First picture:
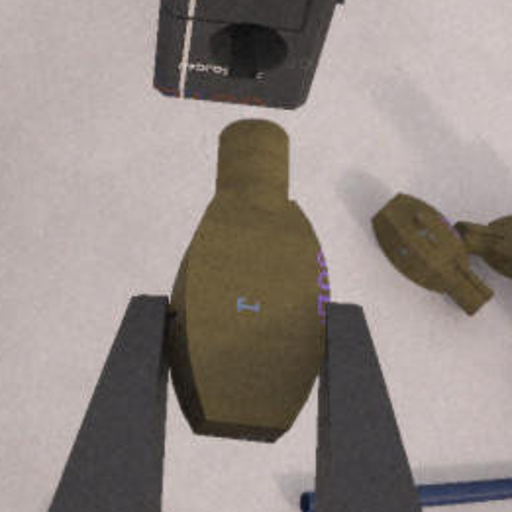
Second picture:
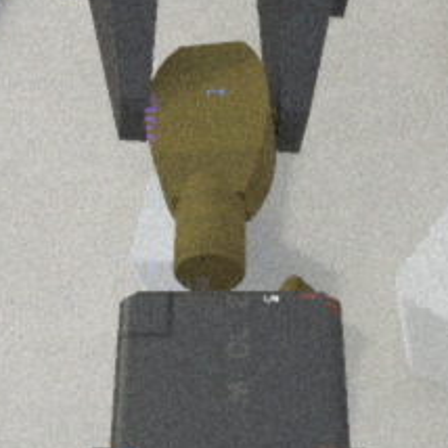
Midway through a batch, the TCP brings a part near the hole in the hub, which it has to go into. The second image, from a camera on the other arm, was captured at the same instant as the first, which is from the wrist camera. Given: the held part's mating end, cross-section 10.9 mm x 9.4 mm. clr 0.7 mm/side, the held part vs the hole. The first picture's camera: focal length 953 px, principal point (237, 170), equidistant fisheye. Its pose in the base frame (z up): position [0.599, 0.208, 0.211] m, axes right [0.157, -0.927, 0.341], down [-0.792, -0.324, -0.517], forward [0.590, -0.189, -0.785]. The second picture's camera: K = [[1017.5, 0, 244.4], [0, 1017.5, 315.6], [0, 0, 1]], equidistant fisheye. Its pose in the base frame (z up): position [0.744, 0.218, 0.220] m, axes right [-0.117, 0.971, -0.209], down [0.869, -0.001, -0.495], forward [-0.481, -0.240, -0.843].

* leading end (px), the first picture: (254, 137)
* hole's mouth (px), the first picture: (247, 49)
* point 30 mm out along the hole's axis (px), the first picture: (237, 239)
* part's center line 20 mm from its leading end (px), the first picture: (248, 272)
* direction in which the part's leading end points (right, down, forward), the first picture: [0.05, -0.85, 0.53]
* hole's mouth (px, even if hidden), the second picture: (221, 360)
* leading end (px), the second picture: (209, 274)
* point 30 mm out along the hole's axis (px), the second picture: (223, 169)
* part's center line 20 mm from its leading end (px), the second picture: (211, 157)
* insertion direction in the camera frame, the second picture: [0.00, 0.84, -0.54]
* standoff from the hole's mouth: 13.6 mm
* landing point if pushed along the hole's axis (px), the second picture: (207, 367)
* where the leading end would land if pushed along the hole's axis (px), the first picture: (257, 57)

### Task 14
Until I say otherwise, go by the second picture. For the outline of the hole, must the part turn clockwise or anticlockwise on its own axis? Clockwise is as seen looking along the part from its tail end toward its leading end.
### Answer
anticlockwise

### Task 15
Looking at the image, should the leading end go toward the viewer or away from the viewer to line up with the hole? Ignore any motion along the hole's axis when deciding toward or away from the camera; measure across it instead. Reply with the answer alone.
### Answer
toward

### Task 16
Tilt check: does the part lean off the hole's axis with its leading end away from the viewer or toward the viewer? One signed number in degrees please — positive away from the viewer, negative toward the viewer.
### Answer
0
